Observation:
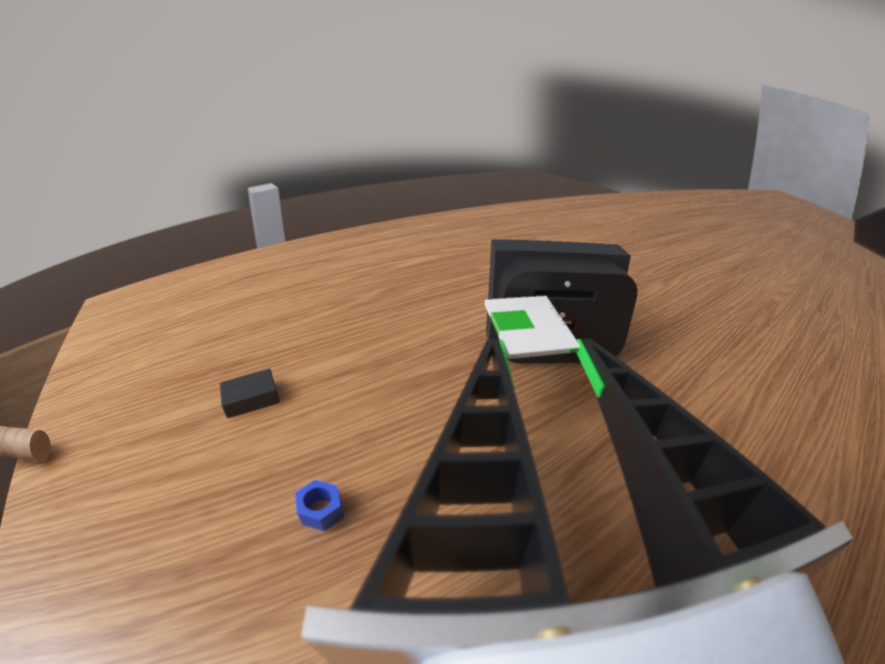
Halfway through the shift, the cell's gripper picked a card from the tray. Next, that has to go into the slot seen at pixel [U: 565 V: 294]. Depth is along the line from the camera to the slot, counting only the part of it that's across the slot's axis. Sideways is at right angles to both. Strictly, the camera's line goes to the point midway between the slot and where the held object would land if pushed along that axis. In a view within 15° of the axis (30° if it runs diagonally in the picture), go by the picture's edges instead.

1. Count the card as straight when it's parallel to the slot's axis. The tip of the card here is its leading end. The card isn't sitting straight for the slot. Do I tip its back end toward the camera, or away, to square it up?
Toward
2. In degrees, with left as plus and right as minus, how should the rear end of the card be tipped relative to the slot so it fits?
+5°
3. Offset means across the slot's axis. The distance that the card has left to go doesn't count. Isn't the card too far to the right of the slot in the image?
No
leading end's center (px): (515, 300)
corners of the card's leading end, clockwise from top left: (485, 299), (545, 295), (545, 300), (484, 304)
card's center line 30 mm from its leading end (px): (543, 349)
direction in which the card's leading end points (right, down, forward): [-0.15, -0.58, 0.80]
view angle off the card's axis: 36°
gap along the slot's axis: 4.5 mm
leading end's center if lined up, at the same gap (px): (568, 300)
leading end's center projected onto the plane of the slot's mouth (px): (513, 294)
